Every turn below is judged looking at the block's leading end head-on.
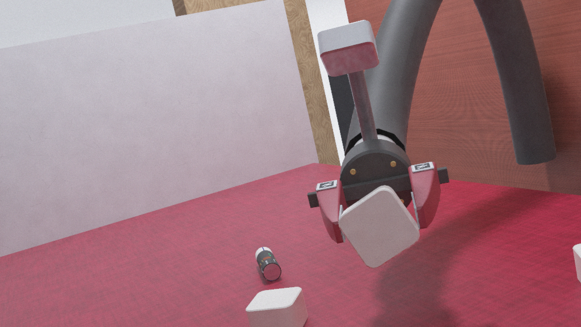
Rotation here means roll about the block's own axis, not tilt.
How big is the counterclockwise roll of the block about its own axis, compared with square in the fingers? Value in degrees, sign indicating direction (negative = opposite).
24
